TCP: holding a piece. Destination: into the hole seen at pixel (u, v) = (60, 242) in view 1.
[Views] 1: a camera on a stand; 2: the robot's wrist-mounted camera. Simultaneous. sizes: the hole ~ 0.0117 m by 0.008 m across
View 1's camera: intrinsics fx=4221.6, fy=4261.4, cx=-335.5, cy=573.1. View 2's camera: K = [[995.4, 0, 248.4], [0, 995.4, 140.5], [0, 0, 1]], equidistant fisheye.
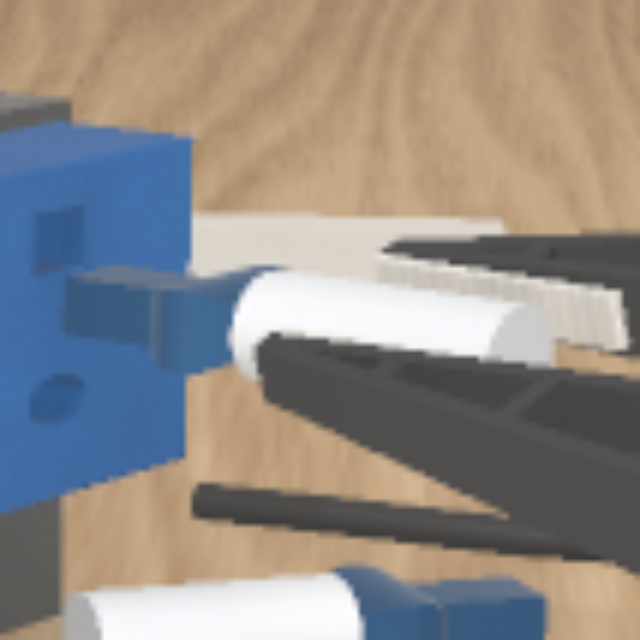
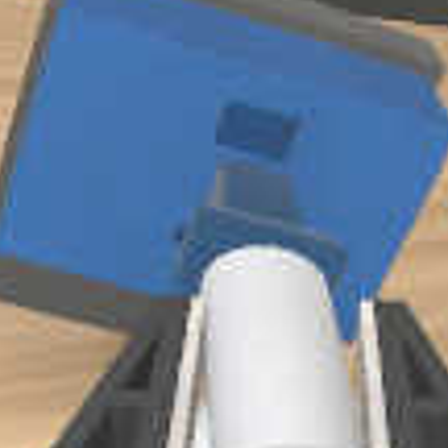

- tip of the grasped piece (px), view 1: (88, 299)
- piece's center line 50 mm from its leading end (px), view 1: (412, 346)
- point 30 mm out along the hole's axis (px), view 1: (249, 267)
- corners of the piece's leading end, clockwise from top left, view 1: (64, 277), (112, 266), (111, 320), (63, 332)
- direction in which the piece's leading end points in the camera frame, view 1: [-0.76, -0.16, 0.63]
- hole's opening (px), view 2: (256, 133)
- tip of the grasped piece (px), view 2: (249, 186)
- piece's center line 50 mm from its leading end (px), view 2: (281, 398)
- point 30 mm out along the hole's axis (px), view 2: (274, 235)
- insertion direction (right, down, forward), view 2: [-0.07, -0.45, 0.89]
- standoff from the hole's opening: 3.9 mm
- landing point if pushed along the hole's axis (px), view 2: (247, 174)
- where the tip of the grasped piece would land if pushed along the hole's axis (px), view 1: (64, 295)
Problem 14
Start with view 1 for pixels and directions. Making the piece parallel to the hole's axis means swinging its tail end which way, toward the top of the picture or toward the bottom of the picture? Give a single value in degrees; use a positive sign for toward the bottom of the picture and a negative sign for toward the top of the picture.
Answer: 0
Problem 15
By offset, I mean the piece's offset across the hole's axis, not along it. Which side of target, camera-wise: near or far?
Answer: Far.
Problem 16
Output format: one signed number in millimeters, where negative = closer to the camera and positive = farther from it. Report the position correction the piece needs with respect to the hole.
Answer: -2.8
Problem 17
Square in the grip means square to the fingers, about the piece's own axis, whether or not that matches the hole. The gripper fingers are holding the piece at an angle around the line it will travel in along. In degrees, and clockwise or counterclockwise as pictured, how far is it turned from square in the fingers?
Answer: 20 degrees, clockwise
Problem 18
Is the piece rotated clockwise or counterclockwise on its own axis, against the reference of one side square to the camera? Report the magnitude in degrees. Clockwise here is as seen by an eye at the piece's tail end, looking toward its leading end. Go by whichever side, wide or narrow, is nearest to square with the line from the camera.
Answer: Hard to tell from this view: somewhere between 0° and 29° counterclockwise. A closer look or another angle would help.
